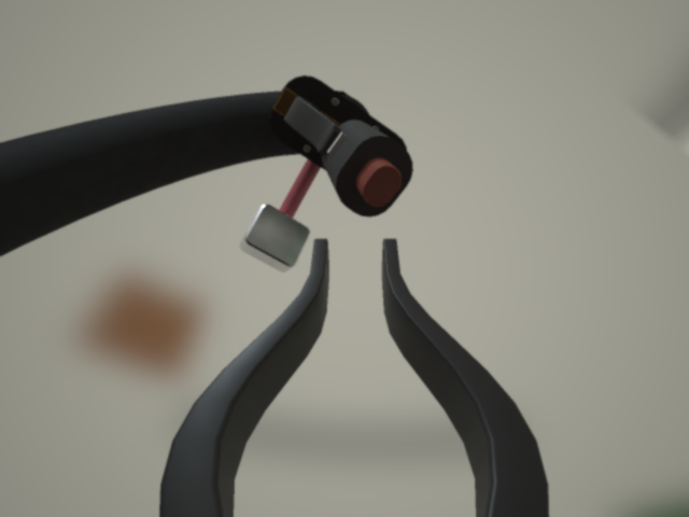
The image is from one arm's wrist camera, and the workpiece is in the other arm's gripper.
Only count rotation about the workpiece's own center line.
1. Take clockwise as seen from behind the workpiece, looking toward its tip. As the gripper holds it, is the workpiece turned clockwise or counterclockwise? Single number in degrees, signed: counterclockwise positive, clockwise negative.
4.2
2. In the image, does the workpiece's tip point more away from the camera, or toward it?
Toward
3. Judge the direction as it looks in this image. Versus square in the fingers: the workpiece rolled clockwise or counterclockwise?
Clockwise
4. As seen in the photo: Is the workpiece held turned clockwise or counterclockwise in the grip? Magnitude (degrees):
4.2° clockwise
